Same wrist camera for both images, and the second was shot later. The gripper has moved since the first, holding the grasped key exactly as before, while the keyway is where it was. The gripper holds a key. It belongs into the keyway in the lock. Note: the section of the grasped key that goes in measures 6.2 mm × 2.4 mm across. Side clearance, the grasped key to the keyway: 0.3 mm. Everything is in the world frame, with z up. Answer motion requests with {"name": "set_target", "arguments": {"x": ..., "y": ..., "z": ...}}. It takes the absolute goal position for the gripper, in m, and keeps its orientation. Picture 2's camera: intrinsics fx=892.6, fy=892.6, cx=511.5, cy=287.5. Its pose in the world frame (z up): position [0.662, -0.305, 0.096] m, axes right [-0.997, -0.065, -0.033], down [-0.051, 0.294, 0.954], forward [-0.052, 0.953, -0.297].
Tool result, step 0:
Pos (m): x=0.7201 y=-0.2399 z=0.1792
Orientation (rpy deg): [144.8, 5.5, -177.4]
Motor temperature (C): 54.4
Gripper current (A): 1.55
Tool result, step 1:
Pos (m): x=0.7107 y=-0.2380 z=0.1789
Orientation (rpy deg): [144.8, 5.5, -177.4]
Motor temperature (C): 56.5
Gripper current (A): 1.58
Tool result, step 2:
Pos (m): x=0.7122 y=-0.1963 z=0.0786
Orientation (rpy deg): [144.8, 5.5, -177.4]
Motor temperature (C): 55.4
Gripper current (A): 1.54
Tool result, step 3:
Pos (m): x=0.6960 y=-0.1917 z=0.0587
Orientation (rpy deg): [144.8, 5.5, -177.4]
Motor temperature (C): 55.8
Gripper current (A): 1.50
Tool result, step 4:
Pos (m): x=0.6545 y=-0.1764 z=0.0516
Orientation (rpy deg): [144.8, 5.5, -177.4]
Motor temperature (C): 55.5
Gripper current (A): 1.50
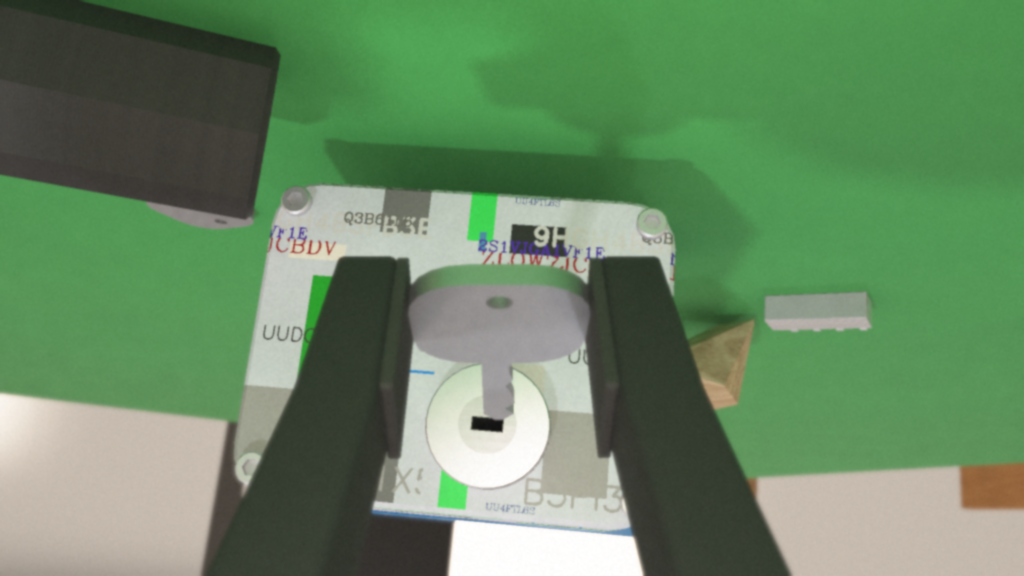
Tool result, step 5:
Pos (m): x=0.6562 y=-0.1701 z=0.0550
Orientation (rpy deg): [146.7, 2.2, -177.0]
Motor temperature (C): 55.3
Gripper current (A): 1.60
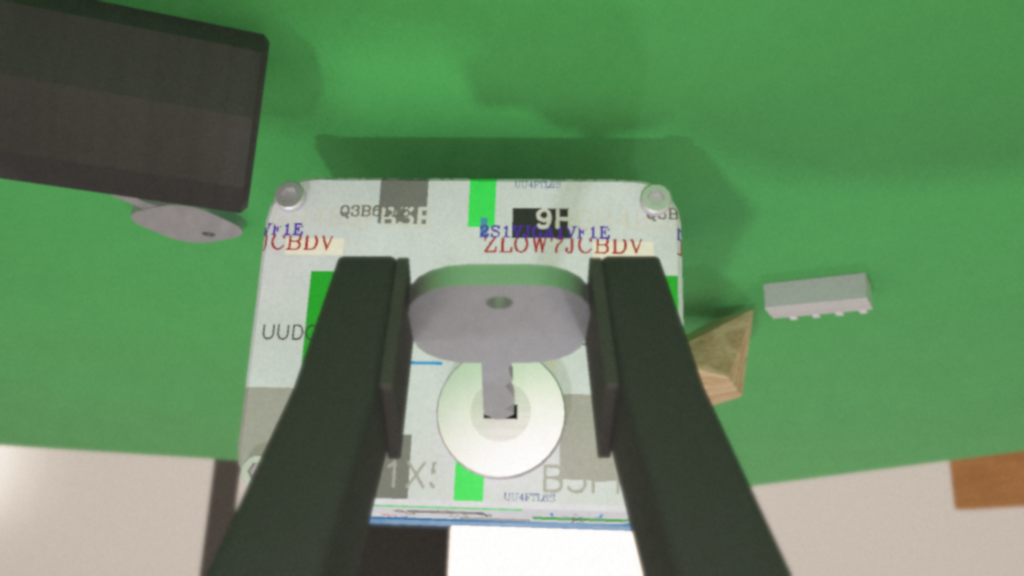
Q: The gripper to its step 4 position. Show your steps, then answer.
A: Now at x=0.6562 y=-0.1701 z=0.0550
Move by x=-0.0017 y=-0.0063 z=-0.0034
x: 0.6562 - 0.0017 = 0.6545
y: -0.1701 - 0.0063 = -0.1764
z: 0.0550 - 0.0034 = 0.0516
Answer: {"name": "set_target", "arguments": {"x": 0.6545, "y": -0.1764, "z": 0.0516}}
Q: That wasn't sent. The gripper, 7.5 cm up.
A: {"name": "set_target", "arguments": {"x": 0.6562, "y": -0.1701, "z": 0.1300}}
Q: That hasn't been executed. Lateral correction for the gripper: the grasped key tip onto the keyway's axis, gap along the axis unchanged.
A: {"name": "set_target", "arguments": {"x": 0.6561, "y": -0.1701, "z": 0.0544}}
